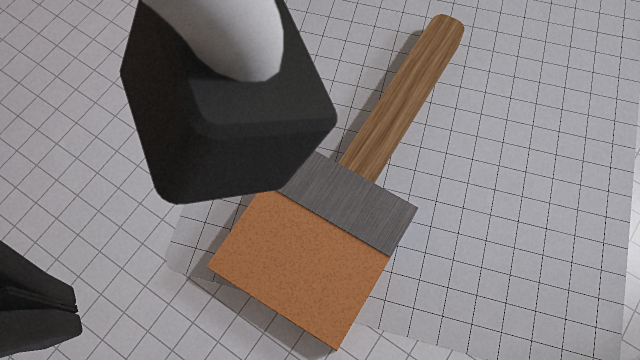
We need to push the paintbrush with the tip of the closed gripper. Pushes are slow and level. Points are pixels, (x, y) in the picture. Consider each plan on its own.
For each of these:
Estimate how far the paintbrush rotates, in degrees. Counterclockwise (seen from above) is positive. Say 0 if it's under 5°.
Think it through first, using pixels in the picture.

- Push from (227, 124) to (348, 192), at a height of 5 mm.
Center of mass: (346, 189)
The line of the push goes through the center of mass.
That leaves almost no lever to turn it.
Answer: 0

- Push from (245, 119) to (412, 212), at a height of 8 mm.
Center of mass: (346, 189)
Looking along the push, its line passes 6 mm left of the center of mass.
Pushing on the left turns it clockwise.
Answer: -33

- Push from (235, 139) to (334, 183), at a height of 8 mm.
Center of mass: (346, 189)
The line of the push goes through the center of mass.
That leaves almost no lever to turn it.
Answer: 0
